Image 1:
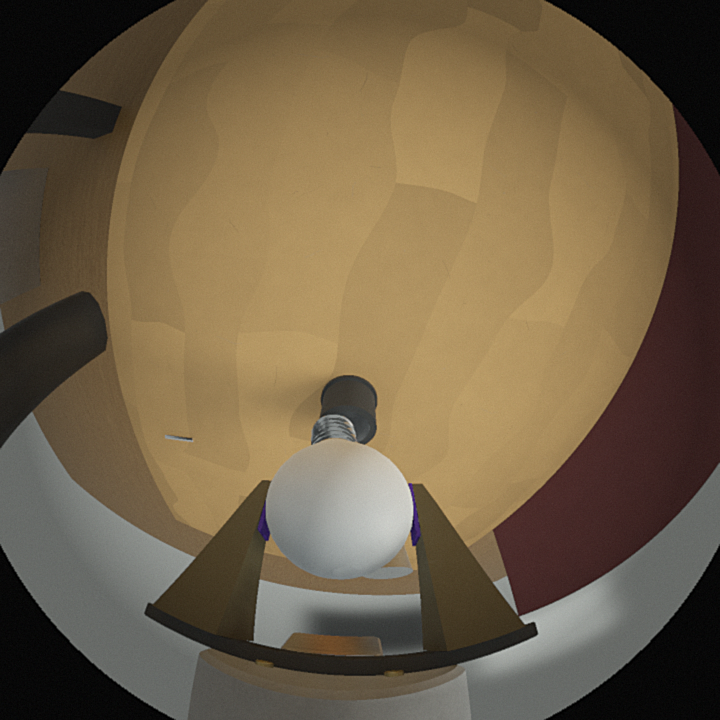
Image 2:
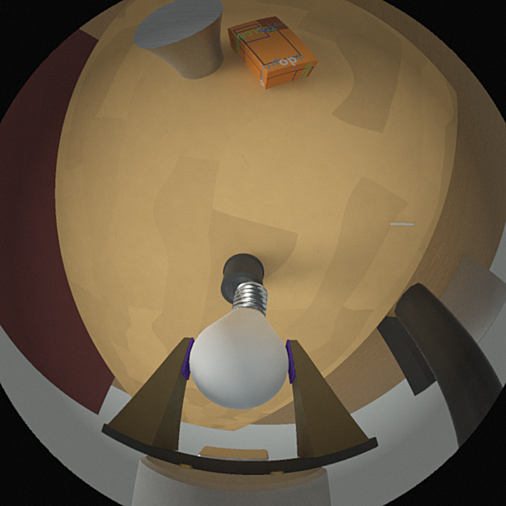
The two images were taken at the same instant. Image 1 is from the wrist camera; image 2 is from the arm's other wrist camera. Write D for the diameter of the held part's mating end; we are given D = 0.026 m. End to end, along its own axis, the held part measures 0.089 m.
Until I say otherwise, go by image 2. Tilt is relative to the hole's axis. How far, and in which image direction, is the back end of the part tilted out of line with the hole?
6.8° to the left
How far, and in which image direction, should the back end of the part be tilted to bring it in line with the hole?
6.8° to the right
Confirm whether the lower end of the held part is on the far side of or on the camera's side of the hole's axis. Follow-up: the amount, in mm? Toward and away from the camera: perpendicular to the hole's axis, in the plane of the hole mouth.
camera's side, 1 mm
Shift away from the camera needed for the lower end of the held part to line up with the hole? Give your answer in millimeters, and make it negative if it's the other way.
+1
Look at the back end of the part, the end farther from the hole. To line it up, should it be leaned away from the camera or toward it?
Toward it
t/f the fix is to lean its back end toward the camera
true
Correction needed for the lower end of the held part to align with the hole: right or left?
left
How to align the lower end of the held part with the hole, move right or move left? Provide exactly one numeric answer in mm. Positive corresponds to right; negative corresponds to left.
-8
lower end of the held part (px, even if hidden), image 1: x=333, y=431
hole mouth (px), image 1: x=347, y=428
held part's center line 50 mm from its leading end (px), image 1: x=337, y=493
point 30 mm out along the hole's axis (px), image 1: x=345, y=467
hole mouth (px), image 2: x=242, y=290
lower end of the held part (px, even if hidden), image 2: x=252, y=292
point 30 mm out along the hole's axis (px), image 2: x=239, y=316
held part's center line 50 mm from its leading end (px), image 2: x=241, y=349
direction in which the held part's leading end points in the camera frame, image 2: [0.13, -0.57, 0.82]
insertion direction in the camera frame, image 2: [0.00, -0.42, 0.91]
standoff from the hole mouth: 3 mm
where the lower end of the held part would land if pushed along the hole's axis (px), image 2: x=252, y=290
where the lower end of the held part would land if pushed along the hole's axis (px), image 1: x=333, y=428
